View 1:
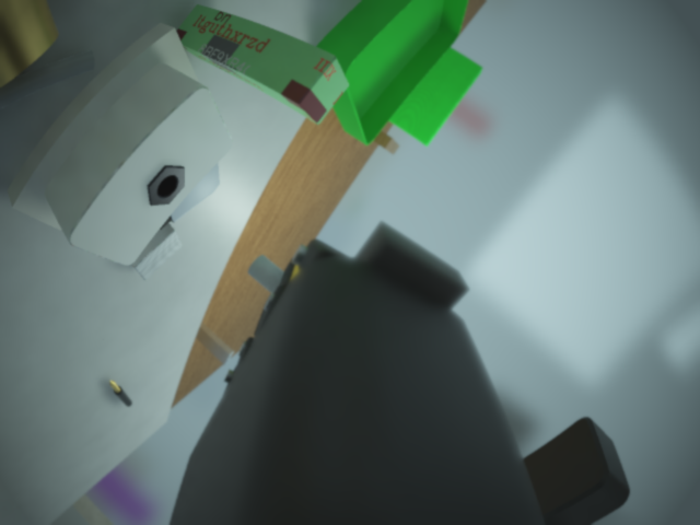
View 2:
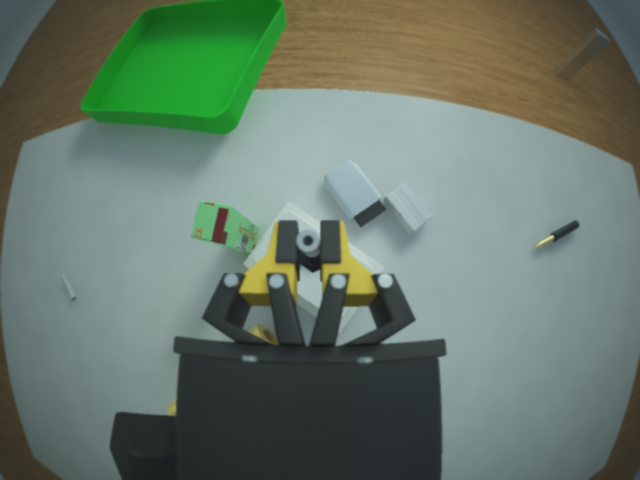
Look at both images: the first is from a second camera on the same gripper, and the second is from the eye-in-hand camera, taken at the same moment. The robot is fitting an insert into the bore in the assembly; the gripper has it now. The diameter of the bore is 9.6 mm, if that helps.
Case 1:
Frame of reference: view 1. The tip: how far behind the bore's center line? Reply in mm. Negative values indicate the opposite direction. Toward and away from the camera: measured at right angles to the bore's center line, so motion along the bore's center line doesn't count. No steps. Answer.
+1

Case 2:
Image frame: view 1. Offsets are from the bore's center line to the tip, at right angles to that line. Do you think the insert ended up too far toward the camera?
No

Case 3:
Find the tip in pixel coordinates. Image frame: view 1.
[256, 264]

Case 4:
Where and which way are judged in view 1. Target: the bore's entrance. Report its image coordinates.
[167, 186]

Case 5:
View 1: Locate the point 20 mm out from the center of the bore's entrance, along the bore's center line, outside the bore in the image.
[198, 215]

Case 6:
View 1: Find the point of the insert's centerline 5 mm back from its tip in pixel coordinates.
[267, 273]

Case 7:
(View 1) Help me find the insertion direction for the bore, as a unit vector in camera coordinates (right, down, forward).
[-0.79, -0.61, 0.07]

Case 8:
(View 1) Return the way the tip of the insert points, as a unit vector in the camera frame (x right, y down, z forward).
[-0.79, -0.60, 0.09]

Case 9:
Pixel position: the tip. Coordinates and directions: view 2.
[311, 248]

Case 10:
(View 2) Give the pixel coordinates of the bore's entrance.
[314, 257]

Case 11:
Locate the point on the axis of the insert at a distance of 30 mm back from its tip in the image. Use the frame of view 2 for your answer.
[308, 241]

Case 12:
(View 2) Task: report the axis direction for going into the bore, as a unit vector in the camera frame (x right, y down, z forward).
[0.00, 0.12, 0.99]

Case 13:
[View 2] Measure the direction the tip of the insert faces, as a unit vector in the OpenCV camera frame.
[0.01, 0.11, 0.99]

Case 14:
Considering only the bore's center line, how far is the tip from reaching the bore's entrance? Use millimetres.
49 mm

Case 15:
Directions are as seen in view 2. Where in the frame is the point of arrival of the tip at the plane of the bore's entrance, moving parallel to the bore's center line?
[314, 255]

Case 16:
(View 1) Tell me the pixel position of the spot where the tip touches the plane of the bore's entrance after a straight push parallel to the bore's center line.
[170, 186]

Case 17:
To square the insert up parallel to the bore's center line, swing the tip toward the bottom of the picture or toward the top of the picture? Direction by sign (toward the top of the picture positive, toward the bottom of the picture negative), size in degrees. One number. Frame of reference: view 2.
0

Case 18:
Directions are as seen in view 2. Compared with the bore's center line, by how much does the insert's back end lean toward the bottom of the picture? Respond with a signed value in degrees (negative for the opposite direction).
0

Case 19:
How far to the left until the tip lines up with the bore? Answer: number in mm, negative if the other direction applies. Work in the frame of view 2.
0
